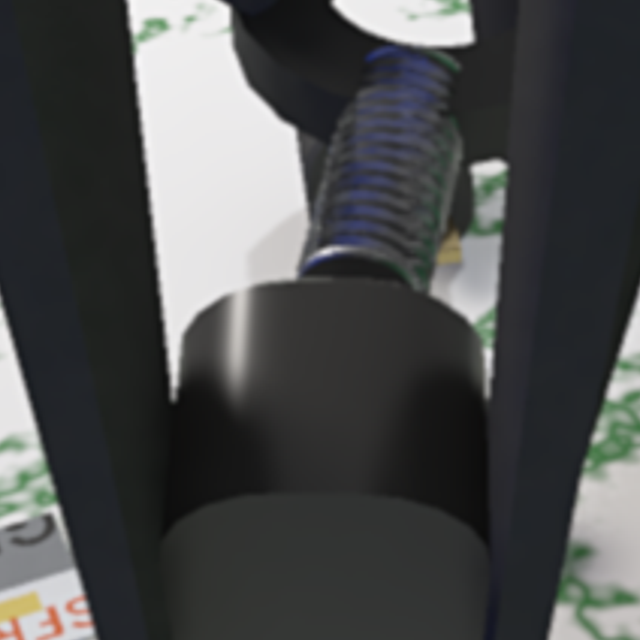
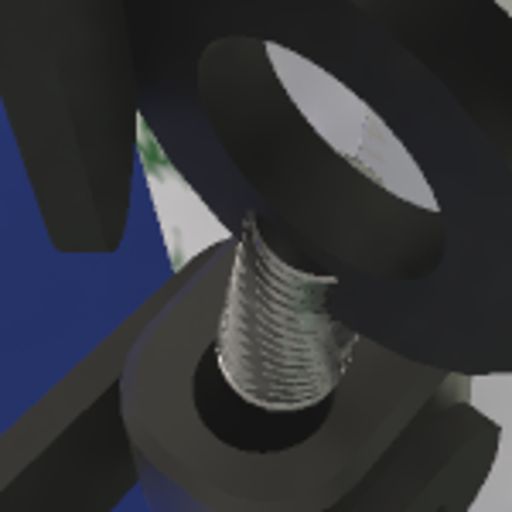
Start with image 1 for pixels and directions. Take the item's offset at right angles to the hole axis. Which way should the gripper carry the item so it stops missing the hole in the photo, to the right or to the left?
It should carry it to the left.
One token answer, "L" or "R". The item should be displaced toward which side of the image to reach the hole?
L
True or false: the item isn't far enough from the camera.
False
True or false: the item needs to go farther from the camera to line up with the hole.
False
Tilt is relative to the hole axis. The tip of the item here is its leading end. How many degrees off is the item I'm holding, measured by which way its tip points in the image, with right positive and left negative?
-10°
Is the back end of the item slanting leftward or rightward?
It slants rightward.
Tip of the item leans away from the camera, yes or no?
No
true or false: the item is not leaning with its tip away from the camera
true
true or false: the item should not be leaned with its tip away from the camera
false
